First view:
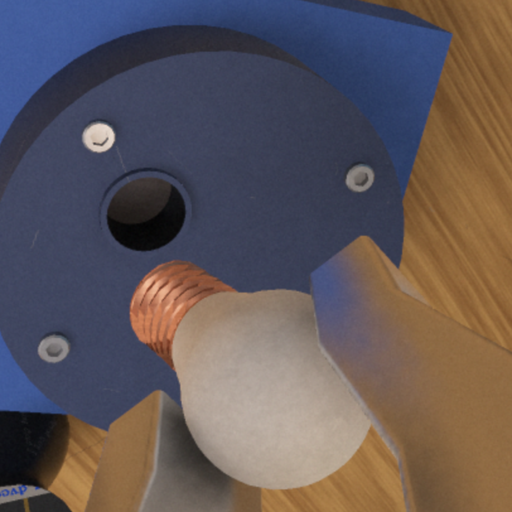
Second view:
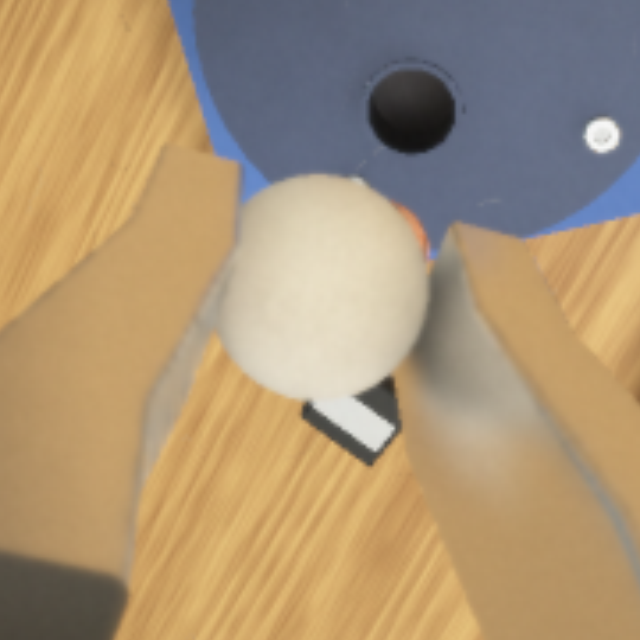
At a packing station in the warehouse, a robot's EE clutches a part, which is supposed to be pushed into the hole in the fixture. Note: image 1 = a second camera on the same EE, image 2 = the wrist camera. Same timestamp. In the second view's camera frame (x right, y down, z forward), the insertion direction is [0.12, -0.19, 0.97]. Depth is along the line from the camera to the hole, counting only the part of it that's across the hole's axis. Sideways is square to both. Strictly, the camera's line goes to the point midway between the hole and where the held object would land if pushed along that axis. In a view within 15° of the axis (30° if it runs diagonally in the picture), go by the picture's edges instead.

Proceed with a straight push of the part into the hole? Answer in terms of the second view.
Not yet. Tilt the part's back end 11.6° right and 10.9° to the far side, pivoting on its leading end. Shift the part 1 mm right and 7 mm to the near side. Then slide it straight in.
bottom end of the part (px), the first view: (170, 303)
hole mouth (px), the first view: (146, 214)
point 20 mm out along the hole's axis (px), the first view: (167, 257)
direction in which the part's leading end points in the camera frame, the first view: [-0.55, -0.27, 0.79]
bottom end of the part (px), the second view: (380, 248)
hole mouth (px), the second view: (411, 111)
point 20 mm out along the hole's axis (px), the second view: (405, 144)
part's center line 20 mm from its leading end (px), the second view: (340, 272)
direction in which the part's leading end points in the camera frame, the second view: [0.28, 0.03, 0.96]
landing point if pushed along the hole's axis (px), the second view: (398, 150)
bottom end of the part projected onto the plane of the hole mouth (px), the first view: (119, 191)
